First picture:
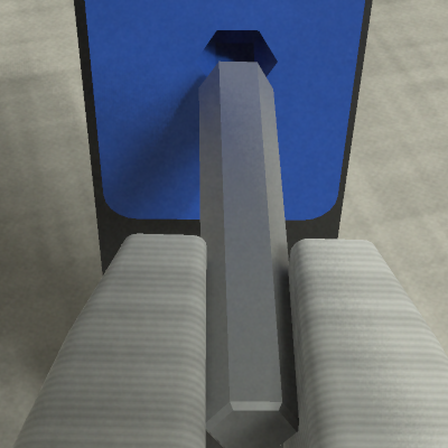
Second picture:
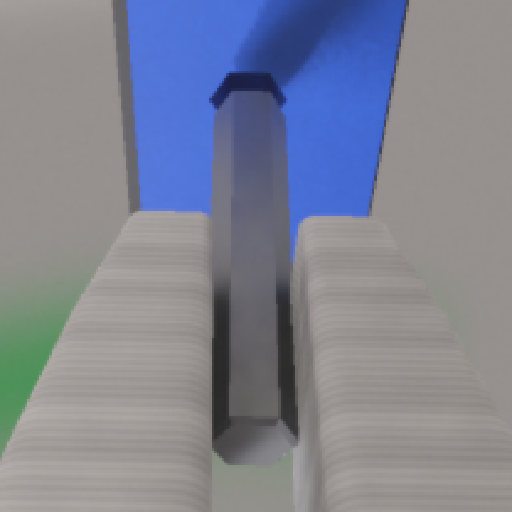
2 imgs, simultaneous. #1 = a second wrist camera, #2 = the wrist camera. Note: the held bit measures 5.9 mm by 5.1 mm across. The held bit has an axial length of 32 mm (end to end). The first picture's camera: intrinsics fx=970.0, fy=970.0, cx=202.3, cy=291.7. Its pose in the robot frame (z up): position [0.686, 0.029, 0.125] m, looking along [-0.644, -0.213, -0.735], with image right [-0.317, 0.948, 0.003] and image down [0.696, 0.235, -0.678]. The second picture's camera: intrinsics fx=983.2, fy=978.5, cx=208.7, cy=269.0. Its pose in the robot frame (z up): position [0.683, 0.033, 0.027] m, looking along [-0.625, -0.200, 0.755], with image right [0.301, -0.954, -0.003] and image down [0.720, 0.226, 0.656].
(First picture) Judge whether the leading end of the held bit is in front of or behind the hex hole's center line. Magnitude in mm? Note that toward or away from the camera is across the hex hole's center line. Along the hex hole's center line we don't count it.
0.6 mm behind
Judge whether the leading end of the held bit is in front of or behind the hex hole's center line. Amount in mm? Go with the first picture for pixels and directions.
0.6 mm behind
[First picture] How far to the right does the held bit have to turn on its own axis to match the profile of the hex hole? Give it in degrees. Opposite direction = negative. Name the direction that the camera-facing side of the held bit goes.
-2
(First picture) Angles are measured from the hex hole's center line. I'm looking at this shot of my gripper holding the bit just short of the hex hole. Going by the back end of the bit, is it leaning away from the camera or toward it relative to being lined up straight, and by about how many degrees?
Away from the camera, 2°
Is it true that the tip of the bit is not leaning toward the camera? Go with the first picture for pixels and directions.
No
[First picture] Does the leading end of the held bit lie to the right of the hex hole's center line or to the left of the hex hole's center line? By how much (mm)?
0.1 mm left
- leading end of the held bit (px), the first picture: [236, 85]
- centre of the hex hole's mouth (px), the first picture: [236, 61]
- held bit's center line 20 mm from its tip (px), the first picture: [245, 273]
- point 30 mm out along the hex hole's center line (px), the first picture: [244, 350]
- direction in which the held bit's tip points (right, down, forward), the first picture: [-0.01, -0.76, 0.65]
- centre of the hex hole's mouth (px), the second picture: [248, 100]
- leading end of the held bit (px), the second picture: [249, 113]
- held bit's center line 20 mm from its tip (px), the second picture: [250, 294]
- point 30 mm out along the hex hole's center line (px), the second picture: [256, 397]
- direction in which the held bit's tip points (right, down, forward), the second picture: [0.02, -0.73, 0.68]
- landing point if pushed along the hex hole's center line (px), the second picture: [249, 94]
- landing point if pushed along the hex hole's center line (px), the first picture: [235, 67]
